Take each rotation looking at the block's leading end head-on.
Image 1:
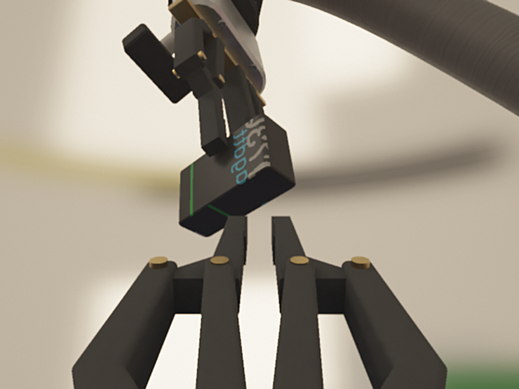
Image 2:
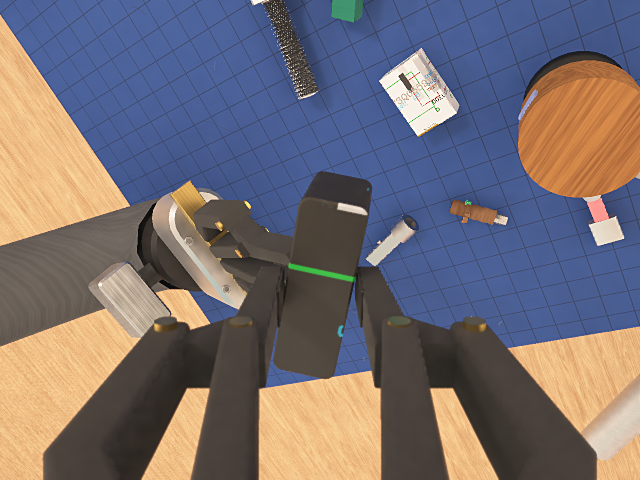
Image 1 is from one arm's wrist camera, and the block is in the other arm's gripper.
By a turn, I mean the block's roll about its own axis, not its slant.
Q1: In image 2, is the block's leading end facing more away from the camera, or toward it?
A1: away
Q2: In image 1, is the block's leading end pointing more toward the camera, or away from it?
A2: toward
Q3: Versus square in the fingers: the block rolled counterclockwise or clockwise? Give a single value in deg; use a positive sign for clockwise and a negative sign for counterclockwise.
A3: -10
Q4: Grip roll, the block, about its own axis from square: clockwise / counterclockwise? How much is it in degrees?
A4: counterclockwise, 10°
